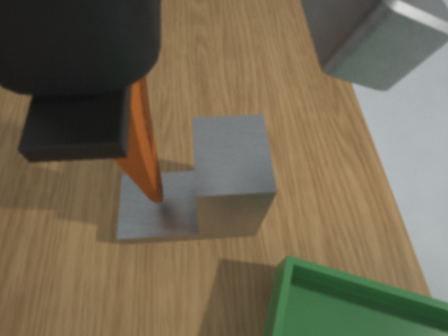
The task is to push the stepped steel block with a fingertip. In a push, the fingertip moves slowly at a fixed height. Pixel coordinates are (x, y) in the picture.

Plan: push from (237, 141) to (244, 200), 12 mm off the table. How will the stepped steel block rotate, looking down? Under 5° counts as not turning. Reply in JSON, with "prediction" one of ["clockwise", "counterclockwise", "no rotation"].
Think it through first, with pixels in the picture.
In the picture, it goes mostly down.
The center of mass is at (212, 189). Projected to the push's height, it's at (212, 200).
The push's line passes right of the center of mass.
Pushing down, right of the center of mass, turns it clockwise.
Answer: {"prediction": "clockwise"}
